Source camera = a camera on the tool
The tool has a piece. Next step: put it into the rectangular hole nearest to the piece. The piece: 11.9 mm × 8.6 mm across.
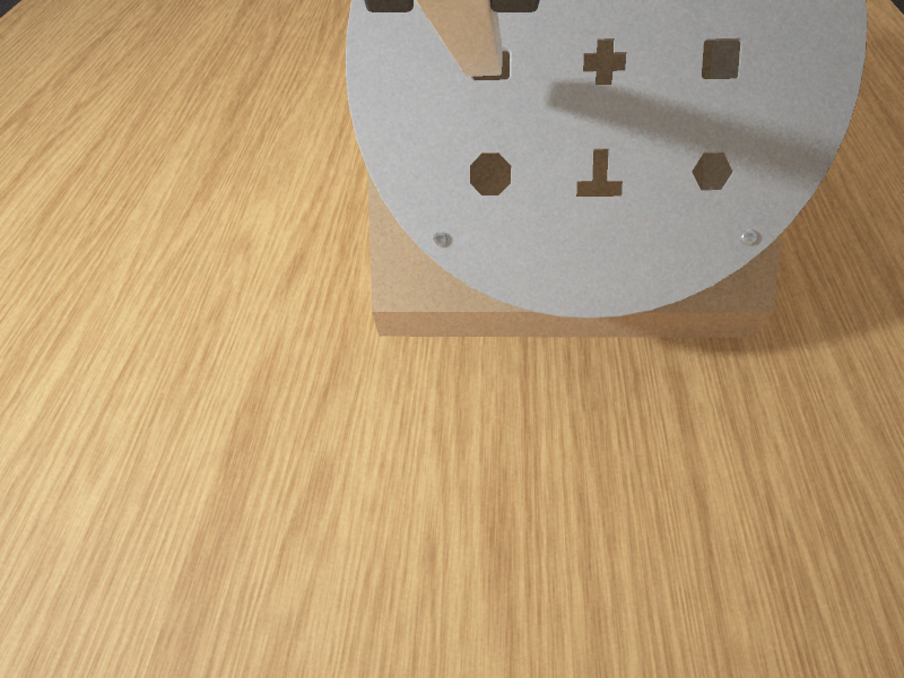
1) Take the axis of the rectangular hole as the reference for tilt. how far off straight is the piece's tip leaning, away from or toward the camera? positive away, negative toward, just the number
+10°
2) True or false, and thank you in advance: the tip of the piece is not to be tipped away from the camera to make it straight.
True
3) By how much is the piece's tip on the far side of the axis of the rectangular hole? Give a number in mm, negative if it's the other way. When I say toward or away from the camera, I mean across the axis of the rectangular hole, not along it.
-5.4
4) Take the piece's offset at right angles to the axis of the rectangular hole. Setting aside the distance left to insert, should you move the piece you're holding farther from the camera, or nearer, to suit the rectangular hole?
Farther
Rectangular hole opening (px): [491, 64]
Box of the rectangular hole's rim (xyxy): [472, 49, 510, 80]
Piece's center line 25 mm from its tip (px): [477, 45]
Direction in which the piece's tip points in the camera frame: [0.12, -0.34, 0.93]
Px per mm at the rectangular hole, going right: 2.9
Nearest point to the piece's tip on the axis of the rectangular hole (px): [492, 42]
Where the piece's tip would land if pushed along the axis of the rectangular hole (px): [483, 81]
